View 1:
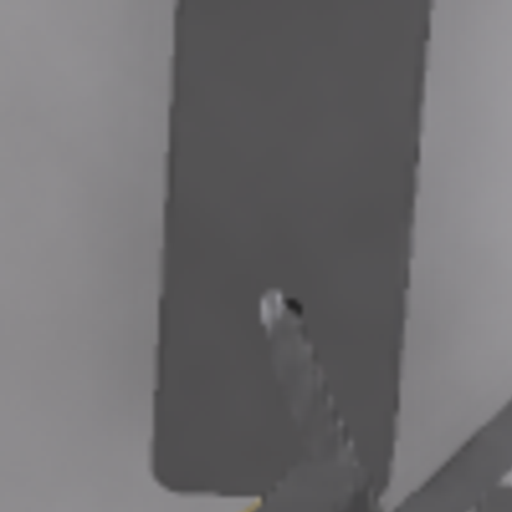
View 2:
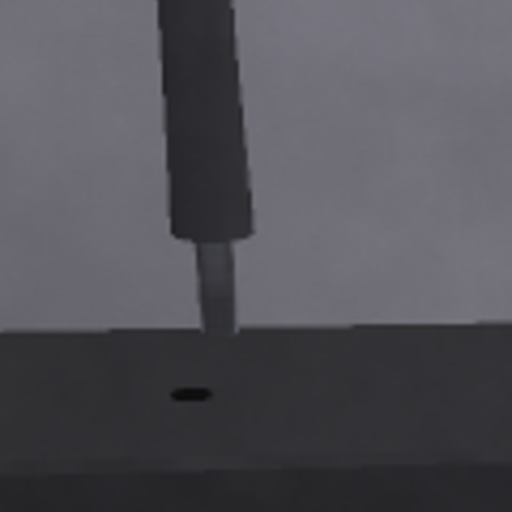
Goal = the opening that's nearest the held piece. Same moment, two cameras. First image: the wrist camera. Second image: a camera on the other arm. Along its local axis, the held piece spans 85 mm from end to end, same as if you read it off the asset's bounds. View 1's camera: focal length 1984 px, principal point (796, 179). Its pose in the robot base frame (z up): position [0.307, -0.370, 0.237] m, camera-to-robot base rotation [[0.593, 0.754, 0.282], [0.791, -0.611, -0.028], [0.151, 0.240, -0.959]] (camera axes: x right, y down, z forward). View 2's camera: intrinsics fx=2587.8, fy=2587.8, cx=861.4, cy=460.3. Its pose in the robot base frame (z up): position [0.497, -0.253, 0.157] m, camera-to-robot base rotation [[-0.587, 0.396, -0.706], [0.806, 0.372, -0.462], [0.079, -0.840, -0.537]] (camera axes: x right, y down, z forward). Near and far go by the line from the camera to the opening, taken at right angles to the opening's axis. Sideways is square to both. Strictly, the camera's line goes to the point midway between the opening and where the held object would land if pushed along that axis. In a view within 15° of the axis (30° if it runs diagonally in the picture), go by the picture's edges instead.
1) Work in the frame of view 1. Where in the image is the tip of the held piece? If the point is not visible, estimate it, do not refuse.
(271, 306)
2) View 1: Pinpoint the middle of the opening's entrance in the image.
(289, 316)
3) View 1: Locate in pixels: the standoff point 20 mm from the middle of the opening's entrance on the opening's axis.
(271, 374)
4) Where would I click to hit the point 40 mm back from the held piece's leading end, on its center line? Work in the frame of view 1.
(326, 438)
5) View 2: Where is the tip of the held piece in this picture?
(220, 330)
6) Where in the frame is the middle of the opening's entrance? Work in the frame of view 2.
(191, 394)
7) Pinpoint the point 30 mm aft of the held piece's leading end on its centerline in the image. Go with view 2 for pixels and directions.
(202, 93)
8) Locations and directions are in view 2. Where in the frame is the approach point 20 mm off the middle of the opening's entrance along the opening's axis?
(179, 219)
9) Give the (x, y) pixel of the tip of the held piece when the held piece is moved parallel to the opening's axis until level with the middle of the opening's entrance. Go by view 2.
(223, 385)
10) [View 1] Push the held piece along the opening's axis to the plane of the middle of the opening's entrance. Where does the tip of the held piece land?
(277, 289)
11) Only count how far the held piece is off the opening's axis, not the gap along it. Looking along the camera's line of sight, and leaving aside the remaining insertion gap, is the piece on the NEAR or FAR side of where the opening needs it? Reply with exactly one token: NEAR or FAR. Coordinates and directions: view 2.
FAR
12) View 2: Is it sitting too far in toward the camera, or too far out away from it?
Too far out away from it
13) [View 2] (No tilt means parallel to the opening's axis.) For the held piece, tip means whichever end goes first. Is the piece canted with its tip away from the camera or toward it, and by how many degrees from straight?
Tip away from the camera, 13°
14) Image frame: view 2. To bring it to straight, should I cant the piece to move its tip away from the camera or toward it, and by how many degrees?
Tip toward the camera, 13°
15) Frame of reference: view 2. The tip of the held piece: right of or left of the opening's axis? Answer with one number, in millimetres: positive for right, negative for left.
3.3
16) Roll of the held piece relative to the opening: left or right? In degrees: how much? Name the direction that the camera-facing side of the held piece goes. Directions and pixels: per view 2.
Hard to tell from this view: probably between 7 degrees left and 29 degrees right. A closer look or another angle would help.
